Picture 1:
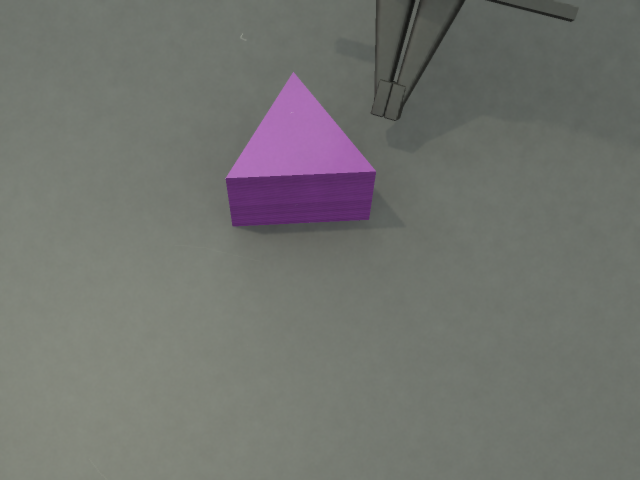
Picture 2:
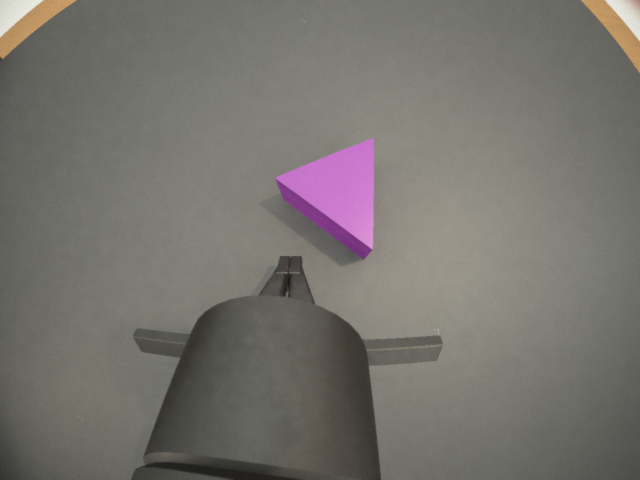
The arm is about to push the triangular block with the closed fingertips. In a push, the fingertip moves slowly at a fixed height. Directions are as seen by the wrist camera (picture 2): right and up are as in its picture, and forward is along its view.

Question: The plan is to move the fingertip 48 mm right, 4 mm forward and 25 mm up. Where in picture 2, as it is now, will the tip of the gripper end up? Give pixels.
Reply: [373, 221]

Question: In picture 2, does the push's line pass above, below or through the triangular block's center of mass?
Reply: Below it

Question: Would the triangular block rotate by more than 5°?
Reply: Yes.

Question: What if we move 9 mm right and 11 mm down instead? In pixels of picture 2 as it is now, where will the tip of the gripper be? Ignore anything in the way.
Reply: [307, 283]

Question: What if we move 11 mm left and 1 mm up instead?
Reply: [272, 262]

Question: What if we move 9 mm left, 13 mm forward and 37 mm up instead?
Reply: [278, 203]
